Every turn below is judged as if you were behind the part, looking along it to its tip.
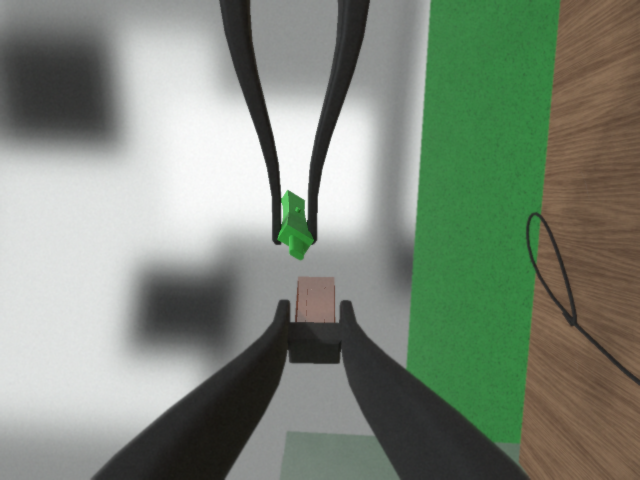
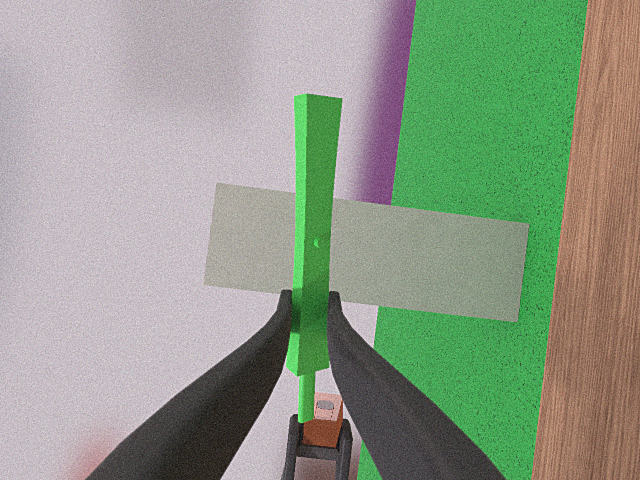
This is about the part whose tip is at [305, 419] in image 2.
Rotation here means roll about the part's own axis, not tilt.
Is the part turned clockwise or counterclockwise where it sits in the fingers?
counterclockwise
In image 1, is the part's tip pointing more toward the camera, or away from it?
toward
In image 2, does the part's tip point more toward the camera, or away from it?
away
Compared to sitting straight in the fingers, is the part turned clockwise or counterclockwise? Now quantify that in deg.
counterclockwise, 32°
